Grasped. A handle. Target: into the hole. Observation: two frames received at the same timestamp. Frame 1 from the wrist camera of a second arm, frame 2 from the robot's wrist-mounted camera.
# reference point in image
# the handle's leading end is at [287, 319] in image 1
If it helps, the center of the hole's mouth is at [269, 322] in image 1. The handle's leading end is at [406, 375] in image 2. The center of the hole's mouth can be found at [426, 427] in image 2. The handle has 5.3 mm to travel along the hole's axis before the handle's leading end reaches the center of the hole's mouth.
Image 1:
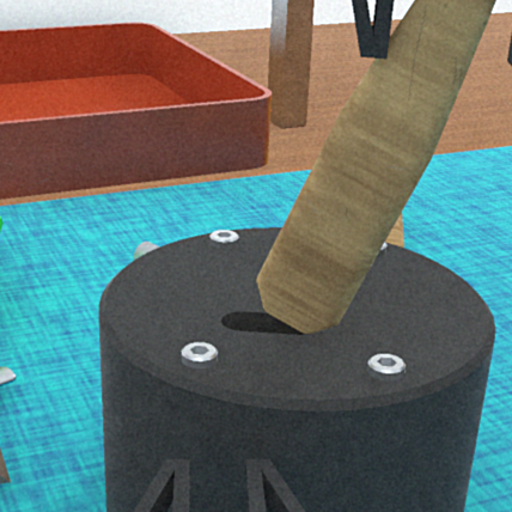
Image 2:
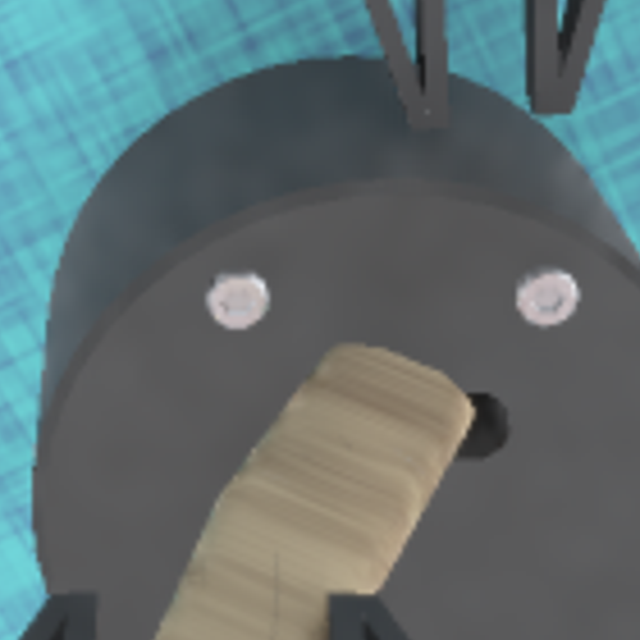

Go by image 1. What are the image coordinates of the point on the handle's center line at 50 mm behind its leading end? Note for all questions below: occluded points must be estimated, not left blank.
[430, 50]
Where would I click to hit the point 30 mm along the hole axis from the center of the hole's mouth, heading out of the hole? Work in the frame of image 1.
[278, 165]
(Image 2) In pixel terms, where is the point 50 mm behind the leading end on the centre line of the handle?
[247, 621]
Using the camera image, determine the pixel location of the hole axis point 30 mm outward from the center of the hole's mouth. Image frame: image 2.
[470, 570]
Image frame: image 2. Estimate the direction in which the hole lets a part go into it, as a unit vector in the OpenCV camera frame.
[-0.03, -0.41, 0.91]
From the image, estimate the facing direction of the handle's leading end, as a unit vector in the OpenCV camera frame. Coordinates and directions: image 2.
[0.35, -0.39, 0.85]
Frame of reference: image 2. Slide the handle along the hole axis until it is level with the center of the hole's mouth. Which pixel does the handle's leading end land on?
[399, 354]
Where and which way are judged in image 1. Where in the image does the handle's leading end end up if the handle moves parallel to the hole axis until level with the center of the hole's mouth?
[286, 346]
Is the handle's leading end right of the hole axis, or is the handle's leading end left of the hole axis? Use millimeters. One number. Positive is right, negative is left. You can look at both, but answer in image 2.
-0.4
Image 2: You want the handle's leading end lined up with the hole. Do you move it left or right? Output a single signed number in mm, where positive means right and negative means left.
0.4
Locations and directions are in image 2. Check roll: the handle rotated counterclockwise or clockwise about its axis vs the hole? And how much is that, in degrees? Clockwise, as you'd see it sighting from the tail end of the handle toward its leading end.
Clockwise, 15.3°
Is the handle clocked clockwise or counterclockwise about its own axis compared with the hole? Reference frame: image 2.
Clockwise
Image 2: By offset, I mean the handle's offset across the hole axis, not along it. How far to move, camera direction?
9.1 mm away from the camera.
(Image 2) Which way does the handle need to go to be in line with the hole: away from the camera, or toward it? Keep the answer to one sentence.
It needs to go away from the camera.
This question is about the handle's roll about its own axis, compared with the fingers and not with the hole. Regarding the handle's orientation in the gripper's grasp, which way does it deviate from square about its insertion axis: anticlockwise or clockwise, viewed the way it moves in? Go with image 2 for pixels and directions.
Clockwise
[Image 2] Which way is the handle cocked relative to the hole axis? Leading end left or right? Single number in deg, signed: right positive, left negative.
20.9
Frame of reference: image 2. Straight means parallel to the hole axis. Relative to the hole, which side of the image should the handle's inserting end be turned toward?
Left
